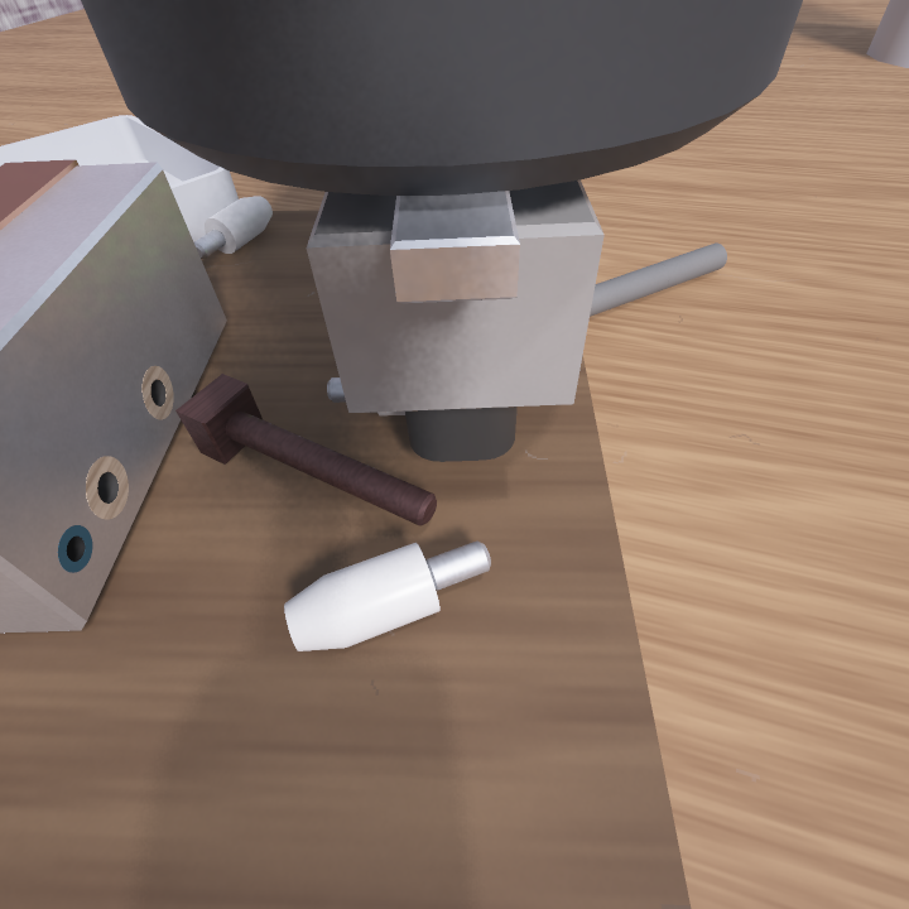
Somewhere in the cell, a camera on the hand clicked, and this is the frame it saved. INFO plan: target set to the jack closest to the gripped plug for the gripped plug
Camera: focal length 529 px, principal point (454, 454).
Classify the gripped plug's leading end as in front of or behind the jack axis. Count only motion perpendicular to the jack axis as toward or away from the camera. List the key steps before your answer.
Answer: Tip at (329, 390), jack at (158, 392)
Gap along the axis ≈ 36.5 mm
Pushed straight in, it lands at (166, 396)
Its miss has a component of 7.4 px away from the viewer
Scale that way ≈ 2.56 px/mm
Offset = 7.4 / 2.56 = 2.9 mm
Final answer: Behind
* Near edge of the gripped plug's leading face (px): (327, 390)
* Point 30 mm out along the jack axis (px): (295, 387)
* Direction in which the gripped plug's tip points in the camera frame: [-1.00, 0.03, 0.03]
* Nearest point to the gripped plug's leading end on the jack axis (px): (325, 386)
